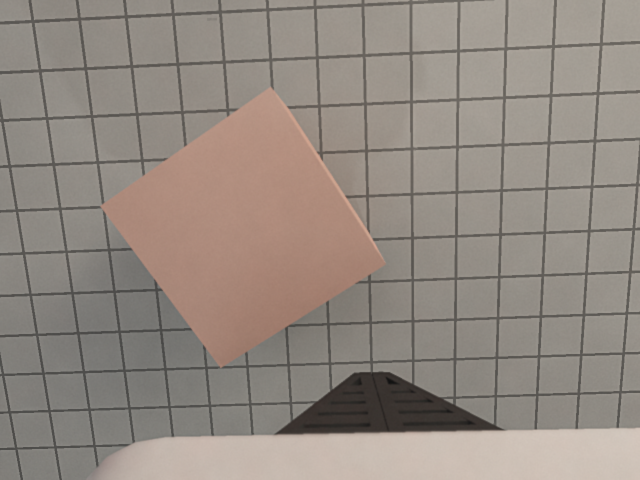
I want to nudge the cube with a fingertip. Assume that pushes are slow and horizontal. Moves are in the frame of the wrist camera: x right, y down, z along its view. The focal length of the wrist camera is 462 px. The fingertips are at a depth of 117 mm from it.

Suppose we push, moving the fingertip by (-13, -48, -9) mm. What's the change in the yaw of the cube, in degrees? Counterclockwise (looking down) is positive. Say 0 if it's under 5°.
39
